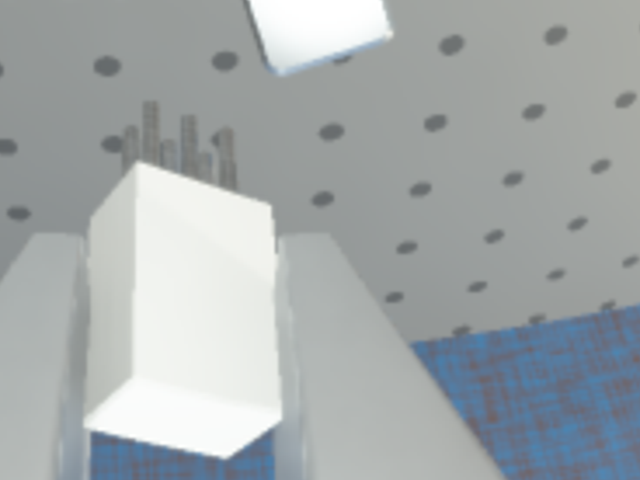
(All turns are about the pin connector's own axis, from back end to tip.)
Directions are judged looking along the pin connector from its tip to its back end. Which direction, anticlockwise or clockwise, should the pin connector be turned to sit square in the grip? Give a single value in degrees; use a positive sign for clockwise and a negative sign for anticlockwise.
28.9
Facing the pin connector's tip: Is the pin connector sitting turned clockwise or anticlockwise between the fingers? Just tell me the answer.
anticlockwise
